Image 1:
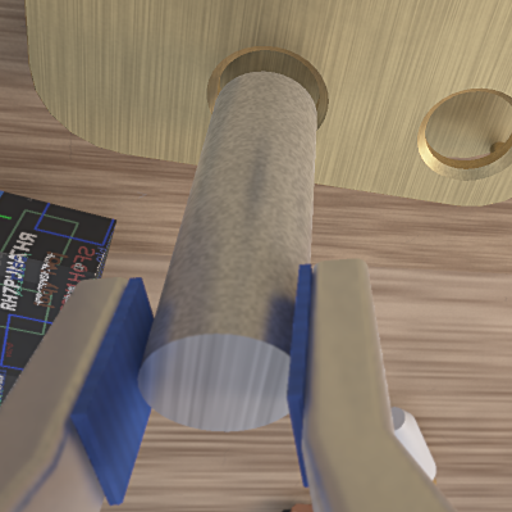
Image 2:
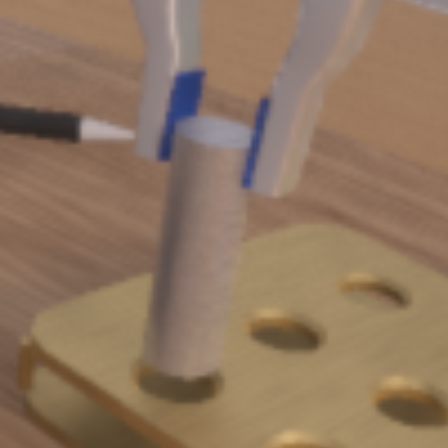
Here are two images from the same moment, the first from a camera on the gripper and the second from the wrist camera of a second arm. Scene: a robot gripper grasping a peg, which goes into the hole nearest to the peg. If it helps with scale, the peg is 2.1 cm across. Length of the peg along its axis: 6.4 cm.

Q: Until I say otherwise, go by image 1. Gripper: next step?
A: It's lined up and straight, so push it straight in.
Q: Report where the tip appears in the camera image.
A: (266, 115)
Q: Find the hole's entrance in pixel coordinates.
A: (268, 100)
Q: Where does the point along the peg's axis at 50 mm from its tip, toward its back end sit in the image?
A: (235, 304)
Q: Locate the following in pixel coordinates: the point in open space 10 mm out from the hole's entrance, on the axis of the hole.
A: (264, 126)
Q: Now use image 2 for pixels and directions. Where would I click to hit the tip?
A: (180, 356)
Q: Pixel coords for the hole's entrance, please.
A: (176, 376)
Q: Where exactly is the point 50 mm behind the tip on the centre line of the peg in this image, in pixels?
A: (209, 183)
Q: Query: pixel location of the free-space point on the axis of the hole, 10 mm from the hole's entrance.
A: (182, 344)
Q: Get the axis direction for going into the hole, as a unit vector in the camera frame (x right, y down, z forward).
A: [-0.11, 0.87, 0.48]
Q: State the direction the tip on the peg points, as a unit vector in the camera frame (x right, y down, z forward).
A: [-0.11, 0.87, 0.48]
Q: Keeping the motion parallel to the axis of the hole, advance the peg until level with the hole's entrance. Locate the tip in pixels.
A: (177, 376)
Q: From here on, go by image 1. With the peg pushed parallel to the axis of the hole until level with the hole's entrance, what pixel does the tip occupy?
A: (268, 99)
